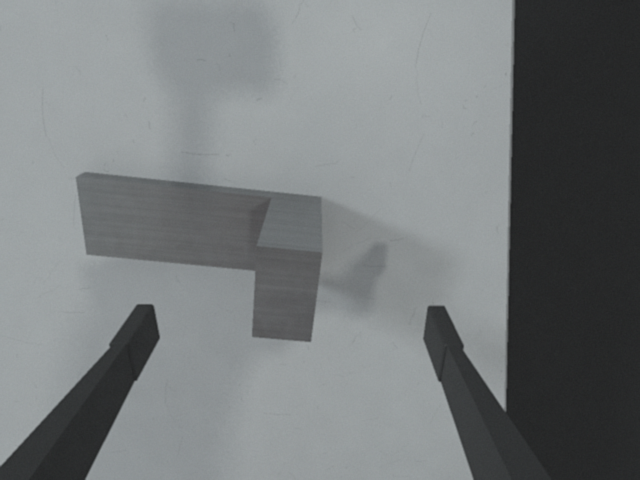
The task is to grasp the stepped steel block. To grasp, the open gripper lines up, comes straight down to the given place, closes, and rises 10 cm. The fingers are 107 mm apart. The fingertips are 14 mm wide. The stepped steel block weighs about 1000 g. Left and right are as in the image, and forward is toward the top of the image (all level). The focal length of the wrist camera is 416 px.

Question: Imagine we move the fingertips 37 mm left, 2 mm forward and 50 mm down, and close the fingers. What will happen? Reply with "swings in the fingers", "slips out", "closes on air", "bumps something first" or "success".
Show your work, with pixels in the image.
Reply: Open fingertips: (118, 259) and (330, 260)
Their height above the table: 35 mm
Way in: clear.
The fingers overlap it by 35 mm from their tips.
Width at the pads: 27 mm
Once gripped, the pads press on it head-on.
Weight: about 1000 g
Center of mass: (248, 245), 23 mm horizontally from the middle of where it's gripped
The pads can hold that.
Answer: success

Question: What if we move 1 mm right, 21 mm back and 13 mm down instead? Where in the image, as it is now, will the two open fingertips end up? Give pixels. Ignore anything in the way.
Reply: (178, 342) and (416, 343)

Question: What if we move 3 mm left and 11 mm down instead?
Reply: (159, 306) and (410, 307)
